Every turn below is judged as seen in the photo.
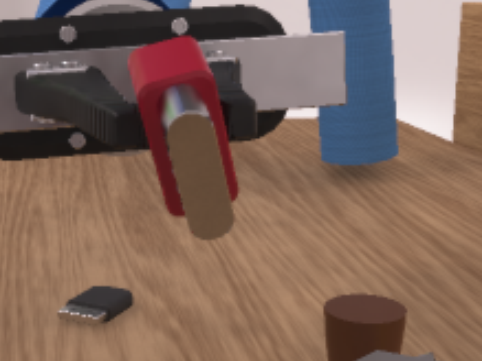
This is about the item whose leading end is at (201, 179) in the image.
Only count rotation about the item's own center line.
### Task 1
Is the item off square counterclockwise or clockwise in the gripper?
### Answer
counterclockwise
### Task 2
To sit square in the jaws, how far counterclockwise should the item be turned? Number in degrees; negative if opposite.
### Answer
-12
